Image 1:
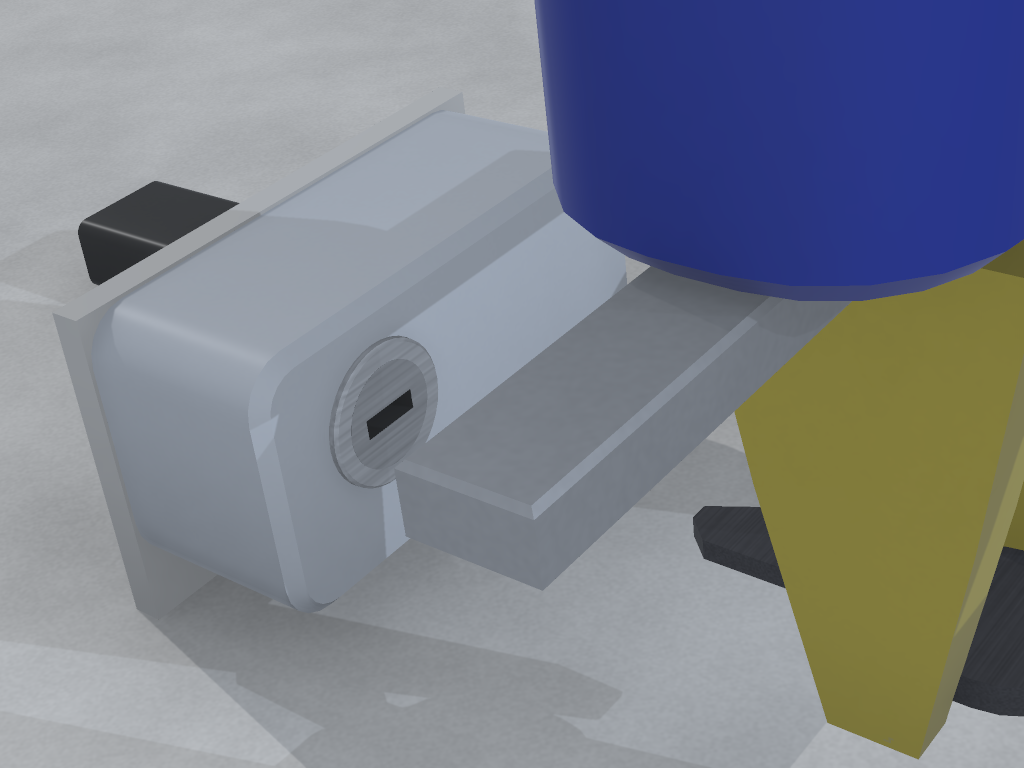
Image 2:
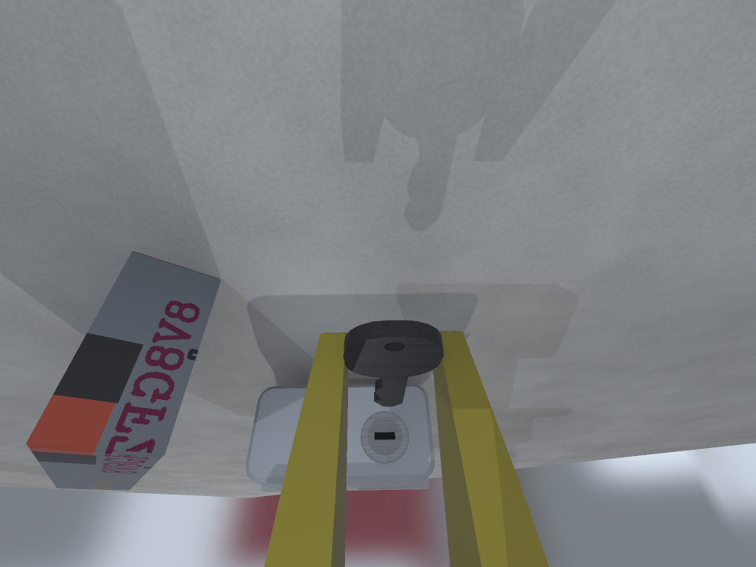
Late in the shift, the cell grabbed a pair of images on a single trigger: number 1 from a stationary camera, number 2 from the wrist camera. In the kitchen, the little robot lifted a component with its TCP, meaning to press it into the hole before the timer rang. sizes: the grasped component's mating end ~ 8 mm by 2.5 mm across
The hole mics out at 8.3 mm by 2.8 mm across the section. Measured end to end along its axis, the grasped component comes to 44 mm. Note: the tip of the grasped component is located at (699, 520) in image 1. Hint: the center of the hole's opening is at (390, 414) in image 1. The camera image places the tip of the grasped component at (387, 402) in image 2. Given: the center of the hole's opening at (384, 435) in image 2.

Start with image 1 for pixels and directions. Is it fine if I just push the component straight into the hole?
Yes. It's lined up and straight, so slide it straight in.
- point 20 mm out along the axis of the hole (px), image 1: (519, 459)
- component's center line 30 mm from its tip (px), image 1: (959, 611)
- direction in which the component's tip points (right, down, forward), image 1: [-0.79, -0.25, 0.56]
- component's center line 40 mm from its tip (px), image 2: (394, 339)
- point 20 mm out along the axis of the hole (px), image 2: (385, 423)
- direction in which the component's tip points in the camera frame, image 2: [0.00, 0.59, 0.81]
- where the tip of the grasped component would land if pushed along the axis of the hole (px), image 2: (384, 436)
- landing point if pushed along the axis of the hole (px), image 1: (390, 413)
